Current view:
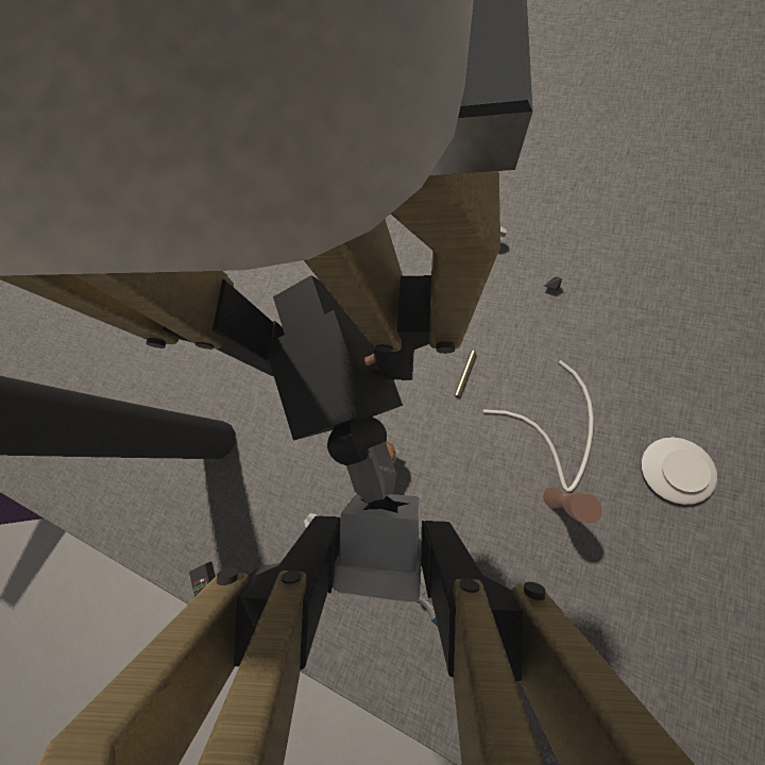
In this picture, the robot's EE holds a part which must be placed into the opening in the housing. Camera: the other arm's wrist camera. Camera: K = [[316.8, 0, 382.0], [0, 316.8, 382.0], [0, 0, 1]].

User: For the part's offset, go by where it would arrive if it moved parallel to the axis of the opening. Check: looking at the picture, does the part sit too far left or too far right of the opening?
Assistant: Too far left

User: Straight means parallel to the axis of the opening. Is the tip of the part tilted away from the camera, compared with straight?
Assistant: No

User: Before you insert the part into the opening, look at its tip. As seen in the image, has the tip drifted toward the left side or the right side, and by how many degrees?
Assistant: The right side, 22 degrees

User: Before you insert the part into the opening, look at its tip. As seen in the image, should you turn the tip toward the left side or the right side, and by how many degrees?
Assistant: The left side, 22 degrees

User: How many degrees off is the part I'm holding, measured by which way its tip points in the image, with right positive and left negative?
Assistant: 22°
